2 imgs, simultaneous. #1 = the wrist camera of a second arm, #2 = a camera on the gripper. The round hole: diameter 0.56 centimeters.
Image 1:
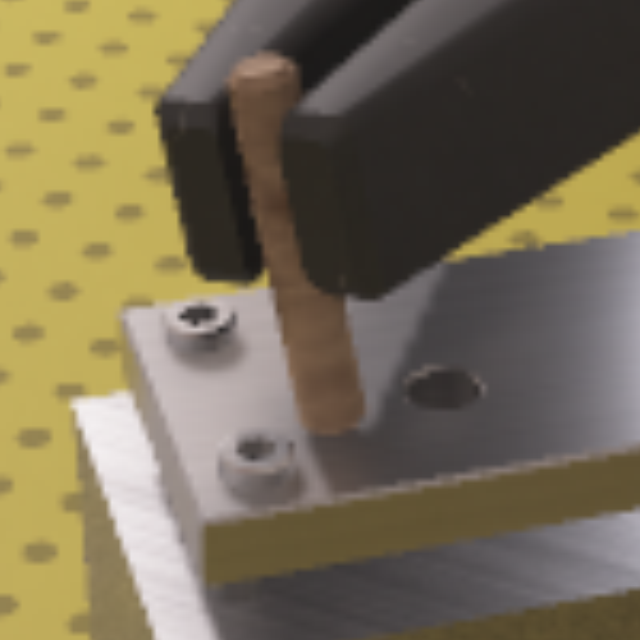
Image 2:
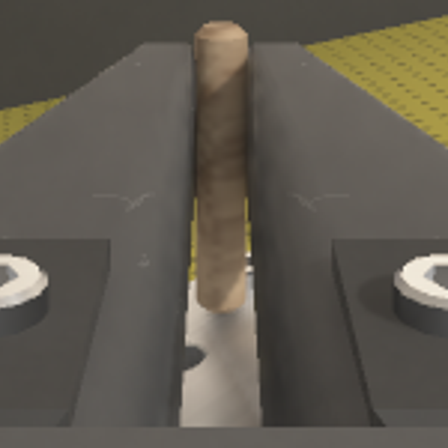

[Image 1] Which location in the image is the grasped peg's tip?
[334, 424]

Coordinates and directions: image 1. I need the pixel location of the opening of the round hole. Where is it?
[443, 388]

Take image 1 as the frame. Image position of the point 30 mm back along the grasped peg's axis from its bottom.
[259, 66]

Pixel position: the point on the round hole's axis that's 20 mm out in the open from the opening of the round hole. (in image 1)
[441, 163]

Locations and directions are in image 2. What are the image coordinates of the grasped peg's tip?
[221, 306]

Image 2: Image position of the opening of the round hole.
[176, 358]

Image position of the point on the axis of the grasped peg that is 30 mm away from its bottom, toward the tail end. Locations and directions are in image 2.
[221, 26]

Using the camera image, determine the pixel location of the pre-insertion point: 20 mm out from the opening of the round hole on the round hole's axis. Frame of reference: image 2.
[137, 169]

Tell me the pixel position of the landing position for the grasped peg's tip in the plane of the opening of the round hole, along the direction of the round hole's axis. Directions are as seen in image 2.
[221, 310]

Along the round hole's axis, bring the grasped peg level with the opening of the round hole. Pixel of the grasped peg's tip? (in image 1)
[335, 428]

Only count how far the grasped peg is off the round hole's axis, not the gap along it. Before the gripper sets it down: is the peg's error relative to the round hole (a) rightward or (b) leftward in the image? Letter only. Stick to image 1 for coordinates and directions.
b

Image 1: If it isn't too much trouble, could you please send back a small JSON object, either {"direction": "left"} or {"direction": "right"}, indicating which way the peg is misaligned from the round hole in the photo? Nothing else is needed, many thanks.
{"direction": "left"}

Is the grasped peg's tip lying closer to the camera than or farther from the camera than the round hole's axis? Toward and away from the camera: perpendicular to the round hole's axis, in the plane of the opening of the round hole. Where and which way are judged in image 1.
Closer

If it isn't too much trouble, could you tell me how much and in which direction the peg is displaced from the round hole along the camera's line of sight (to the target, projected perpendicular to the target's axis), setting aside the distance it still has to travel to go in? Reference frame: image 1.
5.3 mm toward the camera

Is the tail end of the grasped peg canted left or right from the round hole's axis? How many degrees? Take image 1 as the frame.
Left, 9°

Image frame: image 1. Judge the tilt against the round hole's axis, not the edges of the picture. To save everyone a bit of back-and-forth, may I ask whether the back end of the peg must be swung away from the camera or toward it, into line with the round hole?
Toward

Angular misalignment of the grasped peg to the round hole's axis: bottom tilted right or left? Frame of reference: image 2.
Left
